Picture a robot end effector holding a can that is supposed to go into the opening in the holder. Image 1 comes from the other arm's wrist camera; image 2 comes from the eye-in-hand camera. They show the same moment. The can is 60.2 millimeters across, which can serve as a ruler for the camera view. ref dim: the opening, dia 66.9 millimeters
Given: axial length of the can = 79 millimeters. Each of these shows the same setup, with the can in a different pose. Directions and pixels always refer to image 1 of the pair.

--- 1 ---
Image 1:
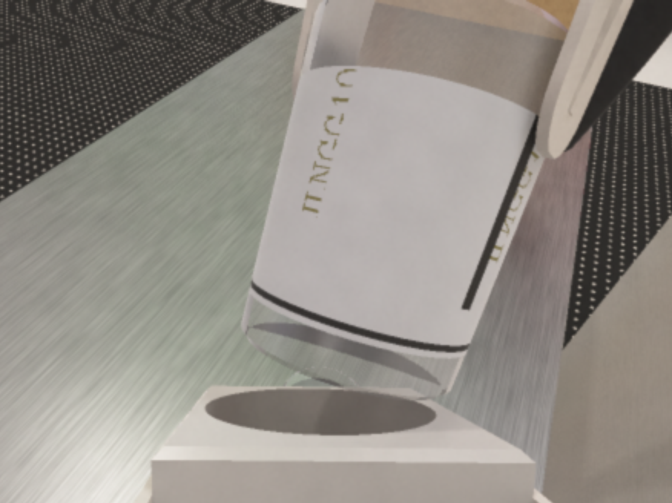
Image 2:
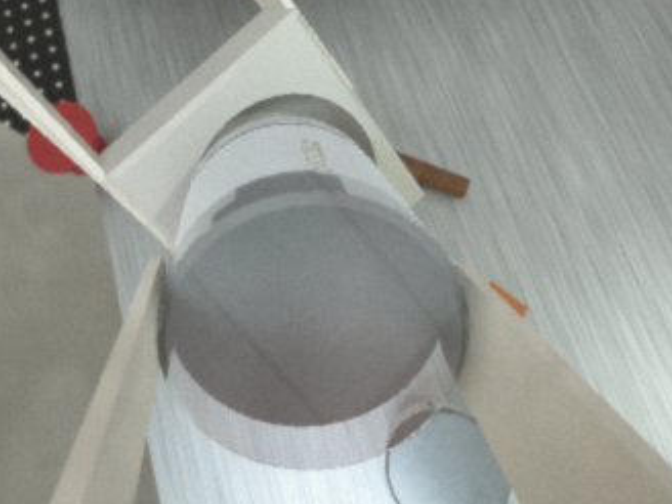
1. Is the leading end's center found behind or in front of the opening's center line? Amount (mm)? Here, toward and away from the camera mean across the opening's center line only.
4.2 mm in front
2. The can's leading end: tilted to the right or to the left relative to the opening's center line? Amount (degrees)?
15° left
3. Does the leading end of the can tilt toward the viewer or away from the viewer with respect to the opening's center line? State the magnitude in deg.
11° away
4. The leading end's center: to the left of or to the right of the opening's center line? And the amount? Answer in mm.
6.9 mm right
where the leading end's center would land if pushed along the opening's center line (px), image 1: [341, 410]

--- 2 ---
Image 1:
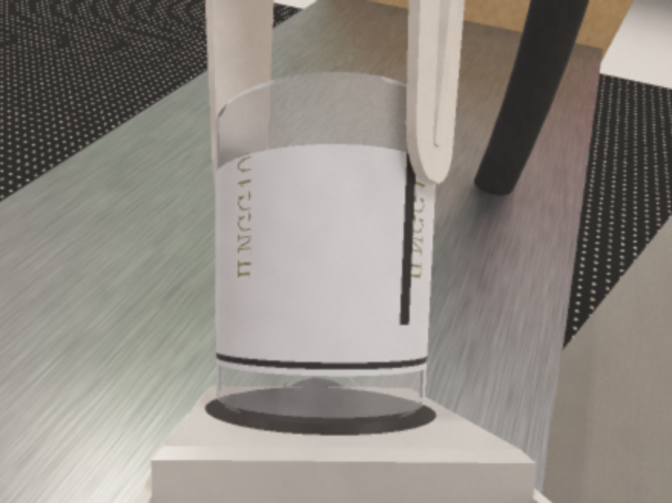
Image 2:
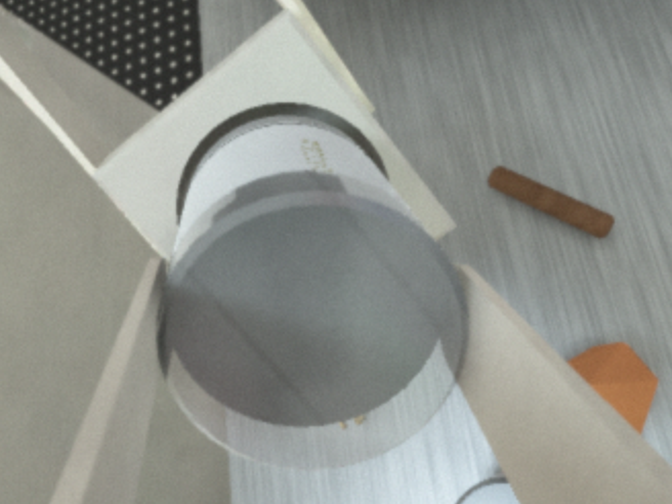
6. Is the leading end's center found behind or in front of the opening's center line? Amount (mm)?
0.0 mm
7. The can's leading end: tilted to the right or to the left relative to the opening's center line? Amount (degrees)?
0°
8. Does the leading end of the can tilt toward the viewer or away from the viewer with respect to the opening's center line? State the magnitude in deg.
0°
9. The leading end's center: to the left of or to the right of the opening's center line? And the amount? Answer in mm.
0.0 mm
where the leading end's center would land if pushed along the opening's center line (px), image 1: [317, 406]

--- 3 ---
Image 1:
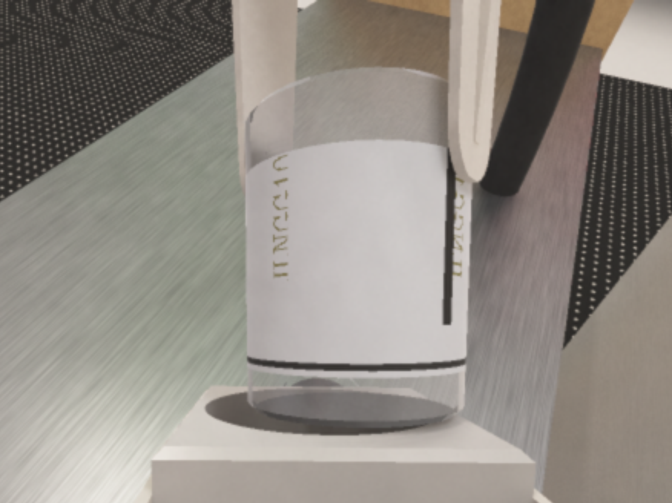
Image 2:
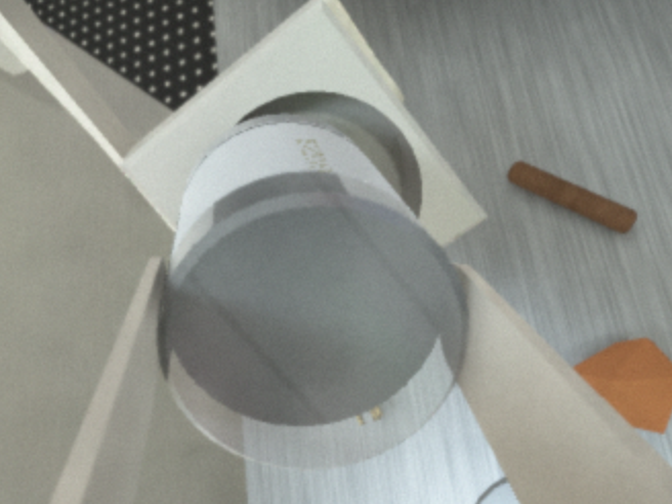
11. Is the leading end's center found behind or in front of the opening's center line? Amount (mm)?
2.6 mm in front
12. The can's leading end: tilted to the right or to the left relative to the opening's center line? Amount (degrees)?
1° right
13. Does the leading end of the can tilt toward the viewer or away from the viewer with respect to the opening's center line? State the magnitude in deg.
1° toward
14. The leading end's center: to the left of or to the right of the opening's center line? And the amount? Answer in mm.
9.9 mm right
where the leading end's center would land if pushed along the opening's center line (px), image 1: [351, 409]

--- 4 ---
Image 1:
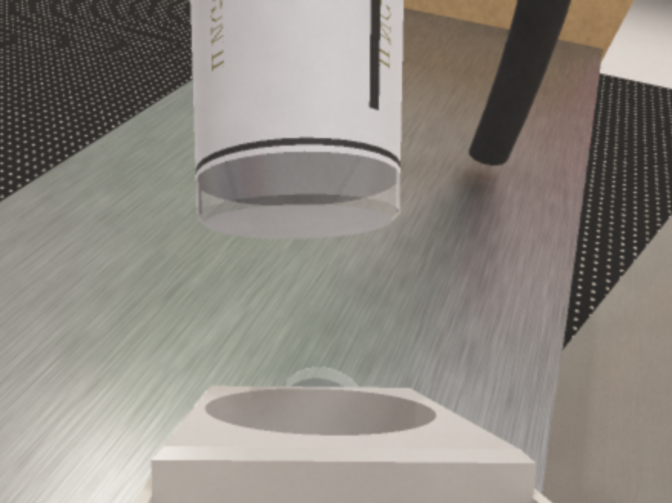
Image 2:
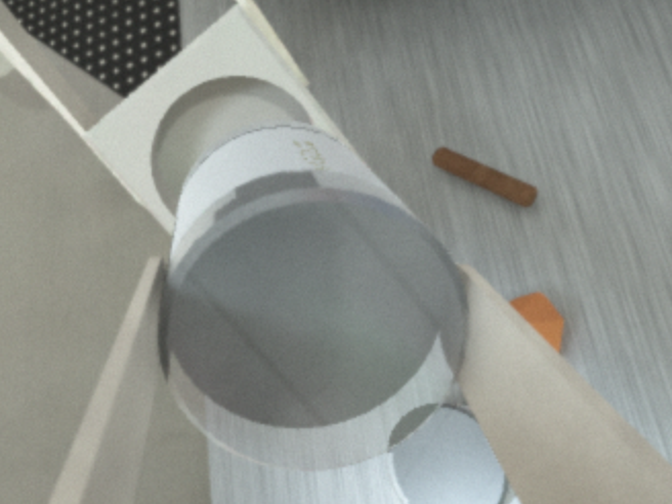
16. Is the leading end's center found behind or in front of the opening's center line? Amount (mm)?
9.3 mm behind
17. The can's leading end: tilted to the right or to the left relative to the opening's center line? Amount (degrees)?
1° right
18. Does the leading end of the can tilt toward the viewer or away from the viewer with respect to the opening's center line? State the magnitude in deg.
0°
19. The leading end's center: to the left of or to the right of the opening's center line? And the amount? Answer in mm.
7.3 mm left
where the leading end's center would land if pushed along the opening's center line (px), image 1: [294, 400]

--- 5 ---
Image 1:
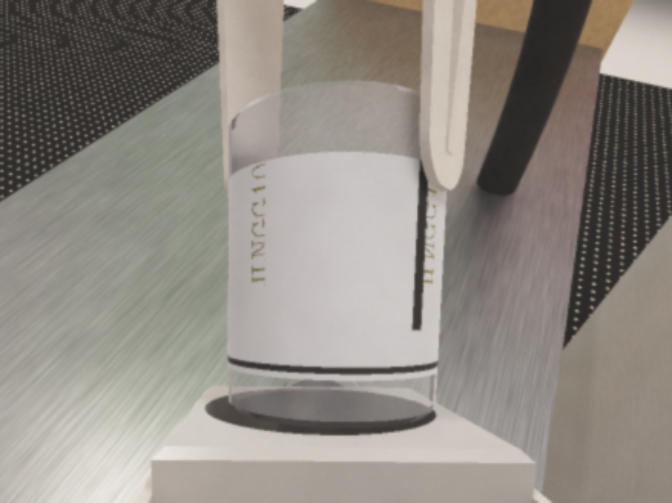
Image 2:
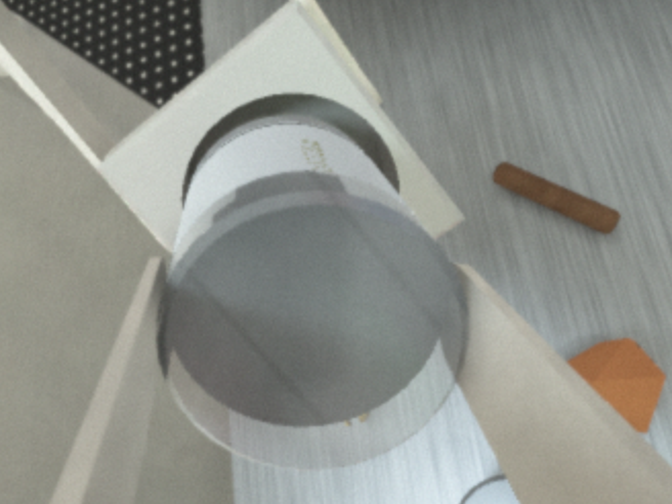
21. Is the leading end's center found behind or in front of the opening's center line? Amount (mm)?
1.4 mm behind
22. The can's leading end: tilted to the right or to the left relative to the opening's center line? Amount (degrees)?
0°
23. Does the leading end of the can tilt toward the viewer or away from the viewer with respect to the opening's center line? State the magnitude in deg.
0°
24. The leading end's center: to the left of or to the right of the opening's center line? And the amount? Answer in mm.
3.2 mm right
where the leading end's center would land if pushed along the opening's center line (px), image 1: [328, 405]
